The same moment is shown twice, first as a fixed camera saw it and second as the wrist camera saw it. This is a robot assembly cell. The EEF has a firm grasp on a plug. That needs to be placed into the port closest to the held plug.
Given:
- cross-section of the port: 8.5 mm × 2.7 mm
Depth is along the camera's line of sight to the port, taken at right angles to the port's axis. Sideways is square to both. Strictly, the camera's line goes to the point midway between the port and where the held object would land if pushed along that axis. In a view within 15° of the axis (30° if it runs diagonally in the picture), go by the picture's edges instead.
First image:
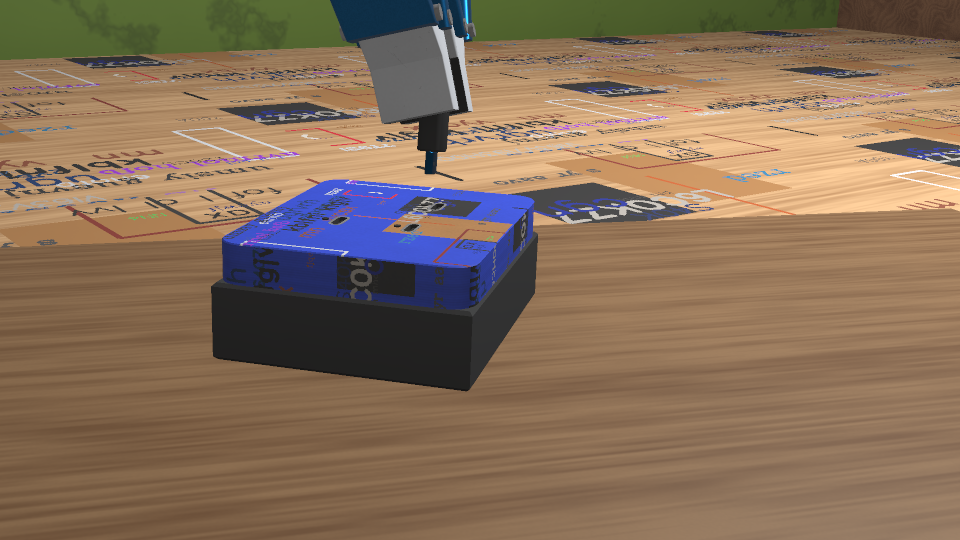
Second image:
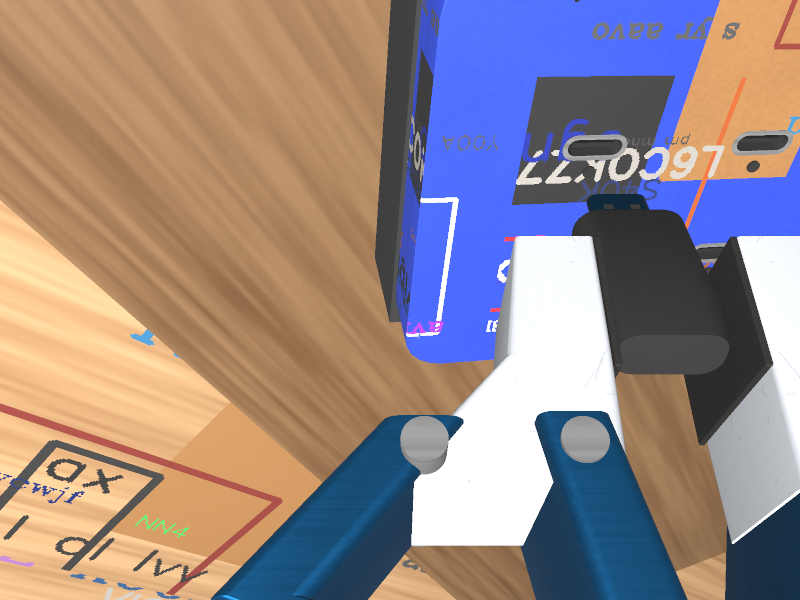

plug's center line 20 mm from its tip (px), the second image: [648, 293]
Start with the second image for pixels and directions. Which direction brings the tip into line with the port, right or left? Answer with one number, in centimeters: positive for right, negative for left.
0.2
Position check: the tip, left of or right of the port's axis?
left
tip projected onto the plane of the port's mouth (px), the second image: [591, 162]
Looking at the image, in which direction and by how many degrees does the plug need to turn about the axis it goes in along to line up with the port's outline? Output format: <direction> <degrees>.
clockwise 4
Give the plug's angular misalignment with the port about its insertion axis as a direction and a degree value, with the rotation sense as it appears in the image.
anticlockwise 4 deg
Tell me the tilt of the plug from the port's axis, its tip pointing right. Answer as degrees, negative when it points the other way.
7
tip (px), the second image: [615, 200]
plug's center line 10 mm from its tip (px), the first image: [432, 141]
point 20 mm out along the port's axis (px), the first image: [439, 142]
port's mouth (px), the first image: [437, 206]
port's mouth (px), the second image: [595, 147]
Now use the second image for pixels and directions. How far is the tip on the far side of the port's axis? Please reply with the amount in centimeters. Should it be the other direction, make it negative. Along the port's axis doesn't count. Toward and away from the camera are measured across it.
0.2
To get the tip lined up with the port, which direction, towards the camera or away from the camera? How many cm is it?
0.2 cm towards
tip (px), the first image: [430, 174]
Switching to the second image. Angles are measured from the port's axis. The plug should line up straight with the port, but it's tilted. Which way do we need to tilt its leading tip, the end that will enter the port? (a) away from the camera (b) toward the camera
b
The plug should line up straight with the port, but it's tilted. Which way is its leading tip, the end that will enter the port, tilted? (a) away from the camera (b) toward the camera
a
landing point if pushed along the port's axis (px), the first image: [429, 206]
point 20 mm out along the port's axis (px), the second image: [648, 228]
